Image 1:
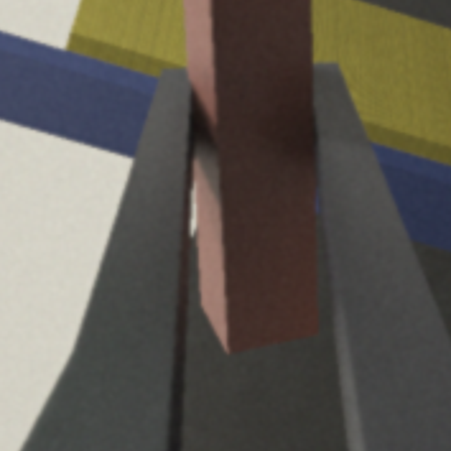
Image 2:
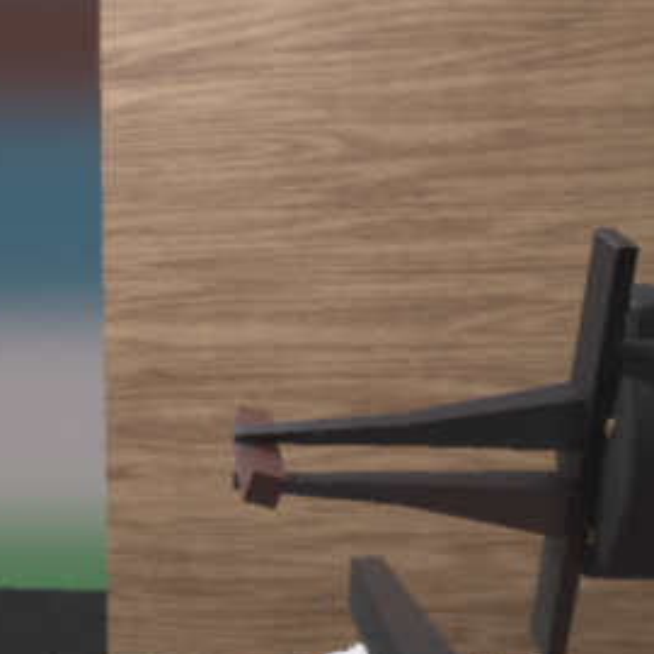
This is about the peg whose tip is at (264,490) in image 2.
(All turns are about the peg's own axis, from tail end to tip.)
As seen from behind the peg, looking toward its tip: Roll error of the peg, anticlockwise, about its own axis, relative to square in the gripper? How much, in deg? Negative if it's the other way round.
17
